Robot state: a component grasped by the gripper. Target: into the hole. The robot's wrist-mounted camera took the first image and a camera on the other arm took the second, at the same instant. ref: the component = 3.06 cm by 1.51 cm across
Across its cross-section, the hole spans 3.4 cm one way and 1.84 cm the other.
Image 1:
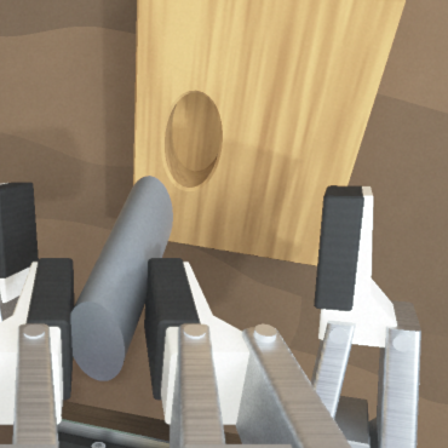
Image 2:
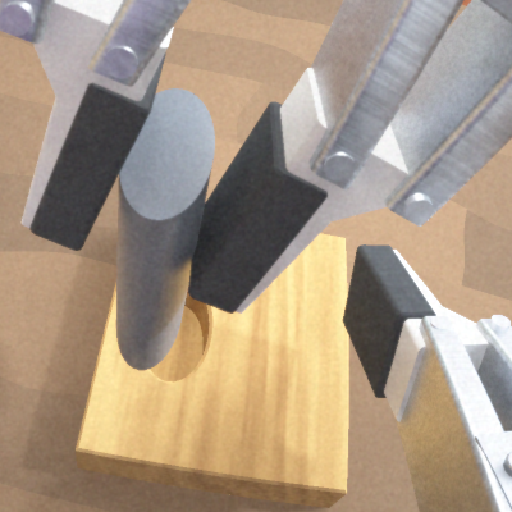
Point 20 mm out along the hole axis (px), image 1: (178, 172)
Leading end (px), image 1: (149, 217)
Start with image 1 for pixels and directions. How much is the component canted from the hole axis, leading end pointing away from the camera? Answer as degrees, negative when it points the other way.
-4
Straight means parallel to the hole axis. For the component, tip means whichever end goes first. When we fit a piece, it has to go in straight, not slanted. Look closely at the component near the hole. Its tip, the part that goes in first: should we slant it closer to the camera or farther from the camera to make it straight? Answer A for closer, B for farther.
B
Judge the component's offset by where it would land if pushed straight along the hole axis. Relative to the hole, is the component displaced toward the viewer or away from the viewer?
Away from the viewer
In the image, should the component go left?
No
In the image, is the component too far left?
Yes
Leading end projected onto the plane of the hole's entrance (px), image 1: (167, 177)
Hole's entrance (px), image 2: (176, 327)
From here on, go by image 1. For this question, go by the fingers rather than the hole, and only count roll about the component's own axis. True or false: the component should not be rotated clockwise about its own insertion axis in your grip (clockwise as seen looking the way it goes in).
False
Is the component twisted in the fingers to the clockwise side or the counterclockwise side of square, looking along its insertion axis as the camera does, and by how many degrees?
the counterclockwise side, 3 degrees
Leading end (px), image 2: (150, 311)
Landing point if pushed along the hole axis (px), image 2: (143, 364)
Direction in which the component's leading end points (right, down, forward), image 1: [0.31, -0.68, 0.67]
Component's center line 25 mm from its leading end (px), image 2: (157, 250)
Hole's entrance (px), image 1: (191, 144)
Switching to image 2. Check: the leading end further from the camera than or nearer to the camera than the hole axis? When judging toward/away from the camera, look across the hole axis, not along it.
Nearer
